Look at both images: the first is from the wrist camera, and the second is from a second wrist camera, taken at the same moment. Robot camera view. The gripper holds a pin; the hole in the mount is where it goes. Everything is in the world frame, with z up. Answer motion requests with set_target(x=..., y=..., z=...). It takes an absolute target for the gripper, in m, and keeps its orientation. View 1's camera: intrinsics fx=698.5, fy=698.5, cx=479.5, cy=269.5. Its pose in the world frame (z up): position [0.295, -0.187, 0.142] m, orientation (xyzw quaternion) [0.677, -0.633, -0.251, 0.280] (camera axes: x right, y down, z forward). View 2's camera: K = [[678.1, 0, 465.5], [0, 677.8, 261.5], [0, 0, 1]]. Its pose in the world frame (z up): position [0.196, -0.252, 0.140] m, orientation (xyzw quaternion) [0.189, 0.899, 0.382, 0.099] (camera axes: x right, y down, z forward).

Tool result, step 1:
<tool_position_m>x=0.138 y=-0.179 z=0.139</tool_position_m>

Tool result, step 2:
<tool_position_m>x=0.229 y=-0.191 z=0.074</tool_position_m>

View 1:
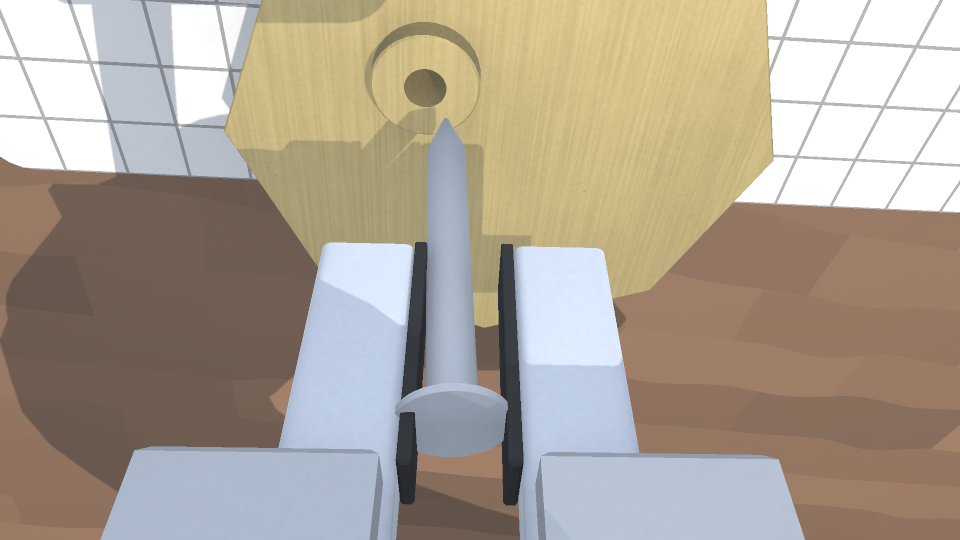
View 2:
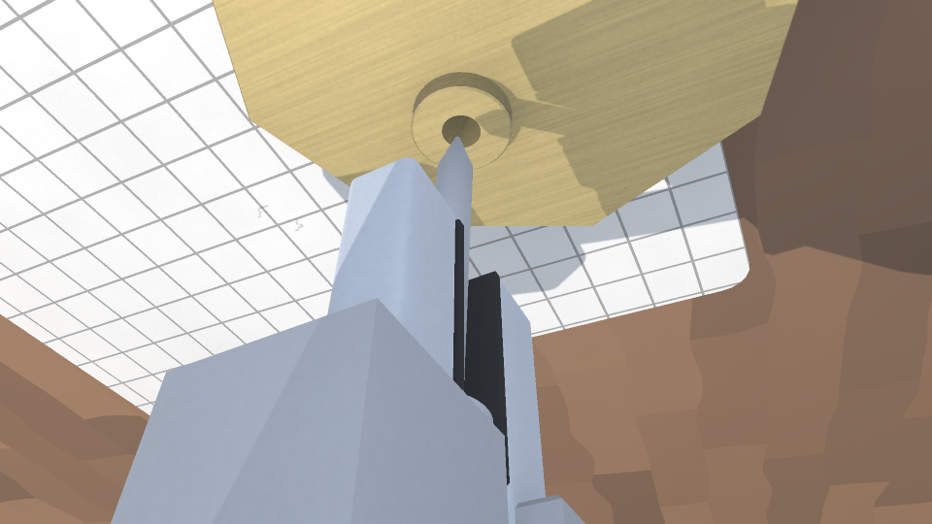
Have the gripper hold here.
set_target(x=0.229, y=-0.191, z=0.074)
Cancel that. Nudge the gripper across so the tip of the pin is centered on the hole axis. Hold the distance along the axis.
set_target(x=0.230, y=-0.187, z=0.074)
